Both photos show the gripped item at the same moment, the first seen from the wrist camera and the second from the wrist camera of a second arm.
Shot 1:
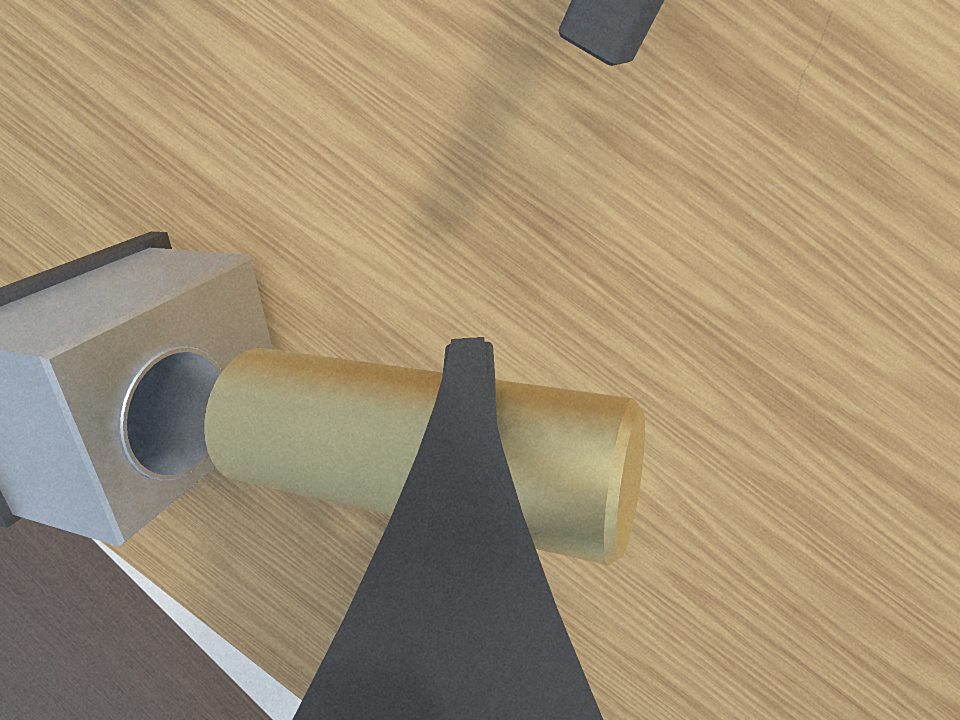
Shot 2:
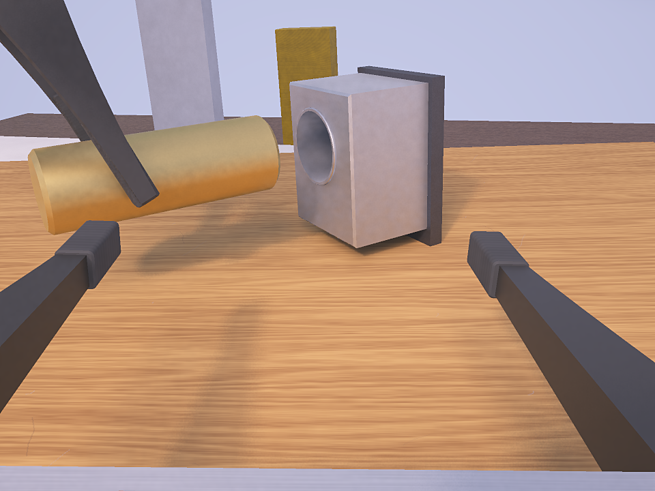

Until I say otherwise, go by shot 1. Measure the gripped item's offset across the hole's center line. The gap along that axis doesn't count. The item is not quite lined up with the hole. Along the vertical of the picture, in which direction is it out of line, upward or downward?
Upward

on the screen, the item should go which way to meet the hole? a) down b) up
a

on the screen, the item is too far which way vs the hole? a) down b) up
b

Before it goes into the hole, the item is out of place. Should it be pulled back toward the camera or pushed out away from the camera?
Pushed out

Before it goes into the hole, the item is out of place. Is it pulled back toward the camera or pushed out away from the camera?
Pulled back
